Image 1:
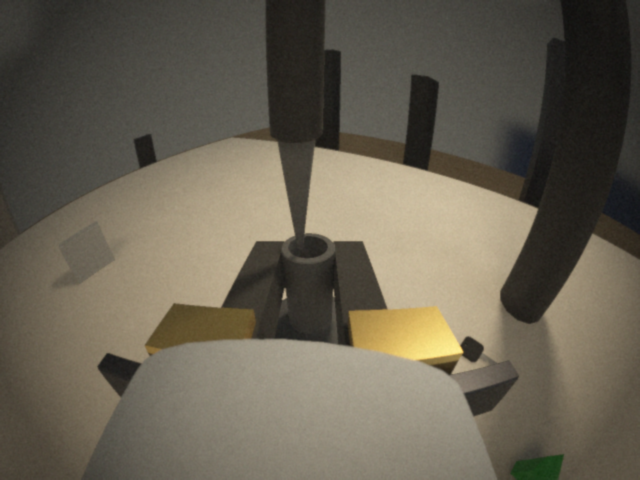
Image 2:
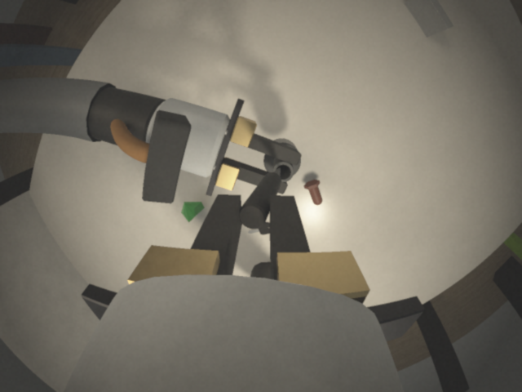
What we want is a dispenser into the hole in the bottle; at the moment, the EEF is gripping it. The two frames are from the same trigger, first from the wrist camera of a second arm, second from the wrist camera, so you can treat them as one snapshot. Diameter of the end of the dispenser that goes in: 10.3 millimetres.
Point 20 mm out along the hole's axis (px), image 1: [306, 195]
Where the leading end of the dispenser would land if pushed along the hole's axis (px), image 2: [279, 168]
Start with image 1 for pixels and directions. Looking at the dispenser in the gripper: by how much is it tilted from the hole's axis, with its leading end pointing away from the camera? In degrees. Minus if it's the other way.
8
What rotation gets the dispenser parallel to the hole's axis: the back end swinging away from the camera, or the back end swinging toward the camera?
Away
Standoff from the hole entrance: 2.8 mm
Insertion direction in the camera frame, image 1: [0.00, 0.84, 0.54]
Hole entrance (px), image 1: [307, 246]
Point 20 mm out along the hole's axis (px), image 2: [283, 179]
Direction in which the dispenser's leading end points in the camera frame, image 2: [0.22, -0.35, 0.91]
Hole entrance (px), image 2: [283, 172]
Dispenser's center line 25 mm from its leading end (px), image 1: [297, 182]
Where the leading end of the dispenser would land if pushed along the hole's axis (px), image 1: [300, 254]
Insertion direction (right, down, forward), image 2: [0.08, -0.39, 0.92]
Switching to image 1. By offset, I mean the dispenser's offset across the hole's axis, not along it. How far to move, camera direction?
4.6 mm away from the camera.
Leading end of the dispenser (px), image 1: [300, 247]
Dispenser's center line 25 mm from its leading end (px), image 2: [275, 175]
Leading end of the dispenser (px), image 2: [279, 168]
